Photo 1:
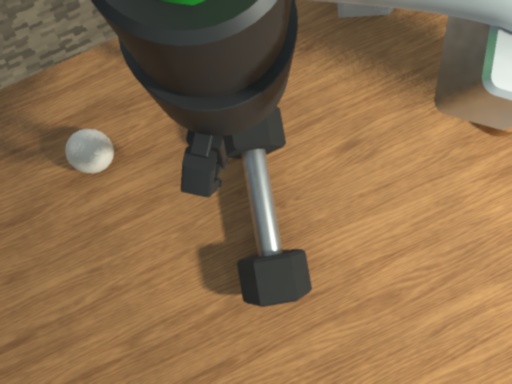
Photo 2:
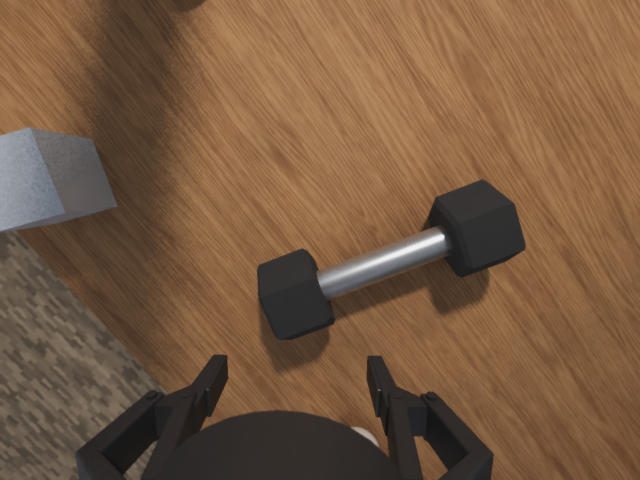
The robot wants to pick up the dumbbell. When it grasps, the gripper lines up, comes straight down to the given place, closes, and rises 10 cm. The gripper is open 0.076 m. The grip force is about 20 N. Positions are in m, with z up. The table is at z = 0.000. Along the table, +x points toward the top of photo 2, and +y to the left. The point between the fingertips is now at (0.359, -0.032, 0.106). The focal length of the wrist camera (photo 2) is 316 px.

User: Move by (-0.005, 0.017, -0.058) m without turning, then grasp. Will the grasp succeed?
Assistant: No.

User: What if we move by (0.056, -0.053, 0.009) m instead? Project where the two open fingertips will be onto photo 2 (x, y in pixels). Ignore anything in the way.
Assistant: (324, 271) and (480, 272)

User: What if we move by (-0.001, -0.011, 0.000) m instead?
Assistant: (248, 368) and (386, 369)
